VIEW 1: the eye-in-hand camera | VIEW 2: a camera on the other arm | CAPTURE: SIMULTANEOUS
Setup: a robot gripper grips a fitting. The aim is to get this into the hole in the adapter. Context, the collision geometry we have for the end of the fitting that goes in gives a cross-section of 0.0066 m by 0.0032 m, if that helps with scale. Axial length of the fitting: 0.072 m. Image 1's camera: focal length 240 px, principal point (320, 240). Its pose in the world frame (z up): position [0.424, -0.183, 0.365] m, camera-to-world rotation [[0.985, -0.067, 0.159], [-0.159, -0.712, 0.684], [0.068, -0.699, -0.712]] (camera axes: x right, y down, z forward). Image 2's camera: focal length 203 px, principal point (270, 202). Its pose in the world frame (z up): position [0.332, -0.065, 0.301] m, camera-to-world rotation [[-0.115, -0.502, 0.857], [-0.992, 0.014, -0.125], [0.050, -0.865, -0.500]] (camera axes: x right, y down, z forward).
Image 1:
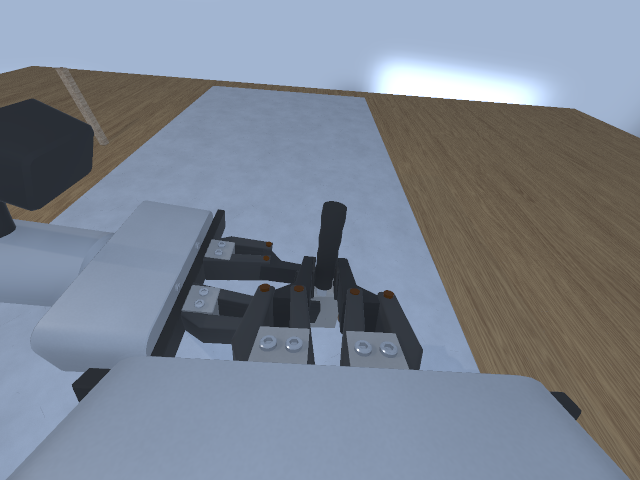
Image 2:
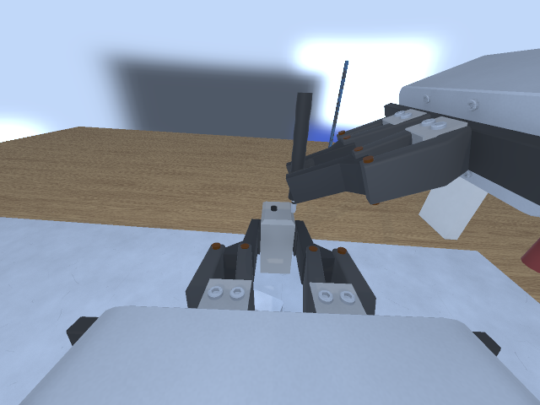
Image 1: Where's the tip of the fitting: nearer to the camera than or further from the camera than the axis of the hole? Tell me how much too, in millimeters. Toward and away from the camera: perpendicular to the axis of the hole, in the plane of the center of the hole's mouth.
Nearer, 13.6 mm
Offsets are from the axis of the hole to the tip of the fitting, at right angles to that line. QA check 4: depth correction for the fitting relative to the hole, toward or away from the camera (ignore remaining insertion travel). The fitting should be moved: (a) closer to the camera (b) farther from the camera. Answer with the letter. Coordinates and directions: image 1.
b
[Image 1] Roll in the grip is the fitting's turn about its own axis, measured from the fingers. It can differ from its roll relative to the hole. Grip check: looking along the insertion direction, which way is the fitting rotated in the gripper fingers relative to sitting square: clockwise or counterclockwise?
Clockwise
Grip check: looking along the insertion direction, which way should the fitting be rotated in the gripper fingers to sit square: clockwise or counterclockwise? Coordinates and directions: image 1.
Counterclockwise
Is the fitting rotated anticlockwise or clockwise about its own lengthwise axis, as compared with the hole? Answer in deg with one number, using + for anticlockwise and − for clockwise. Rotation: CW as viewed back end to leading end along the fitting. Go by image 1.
-14.1
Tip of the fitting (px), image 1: (321, 294)
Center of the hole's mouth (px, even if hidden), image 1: (324, 278)
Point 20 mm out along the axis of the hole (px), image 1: (326, 259)
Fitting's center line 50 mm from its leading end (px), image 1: (329, 240)
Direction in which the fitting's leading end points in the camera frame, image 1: [-0.08, 0.71, 0.70]
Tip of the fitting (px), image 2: (293, 210)
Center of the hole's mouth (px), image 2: (274, 208)
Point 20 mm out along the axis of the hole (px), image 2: (275, 182)
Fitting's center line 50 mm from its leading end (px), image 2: (300, 136)
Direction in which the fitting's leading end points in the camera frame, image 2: [-0.03, 0.87, 0.49]
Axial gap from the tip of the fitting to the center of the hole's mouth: 0.2 mm
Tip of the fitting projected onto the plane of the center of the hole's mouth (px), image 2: (293, 210)
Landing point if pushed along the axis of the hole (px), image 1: (321, 294)
